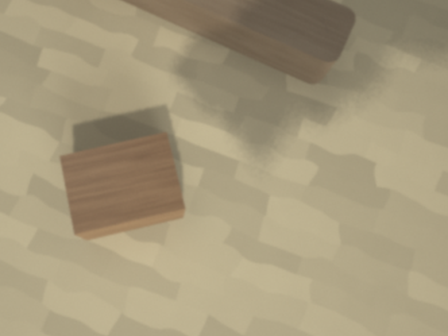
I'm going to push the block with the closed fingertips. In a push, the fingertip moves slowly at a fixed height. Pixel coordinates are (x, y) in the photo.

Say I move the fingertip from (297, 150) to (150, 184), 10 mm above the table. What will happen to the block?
It slides along with almost no turn.
